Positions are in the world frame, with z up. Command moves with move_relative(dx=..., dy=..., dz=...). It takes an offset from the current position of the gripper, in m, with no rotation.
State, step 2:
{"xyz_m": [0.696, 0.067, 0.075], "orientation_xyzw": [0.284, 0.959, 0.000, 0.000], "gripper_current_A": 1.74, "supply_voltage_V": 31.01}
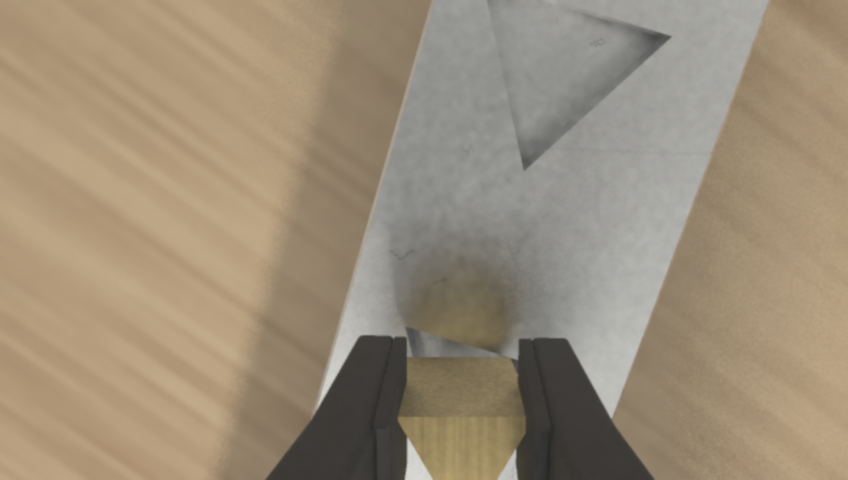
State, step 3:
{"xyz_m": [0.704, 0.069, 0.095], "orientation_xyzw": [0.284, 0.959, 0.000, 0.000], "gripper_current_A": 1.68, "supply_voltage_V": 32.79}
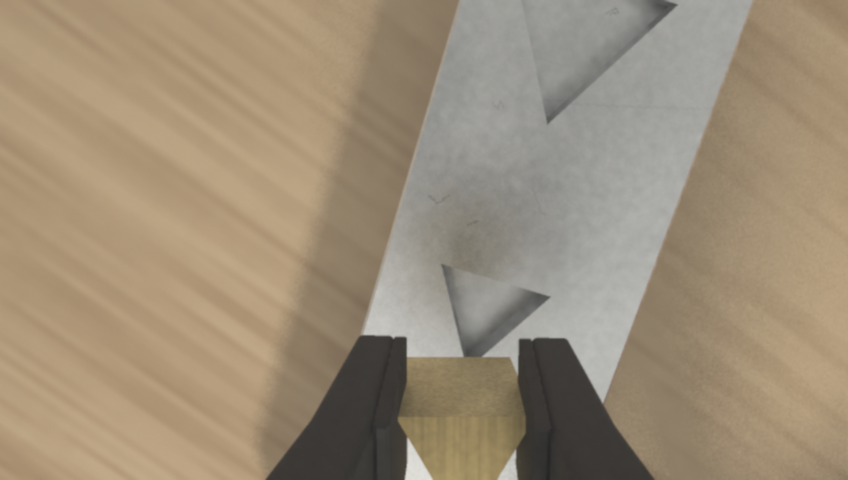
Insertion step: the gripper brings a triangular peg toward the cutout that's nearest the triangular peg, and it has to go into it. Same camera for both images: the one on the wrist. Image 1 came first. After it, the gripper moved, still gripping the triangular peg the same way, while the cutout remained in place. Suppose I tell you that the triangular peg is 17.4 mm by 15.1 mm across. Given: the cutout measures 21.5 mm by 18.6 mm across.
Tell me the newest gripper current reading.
1.68 A
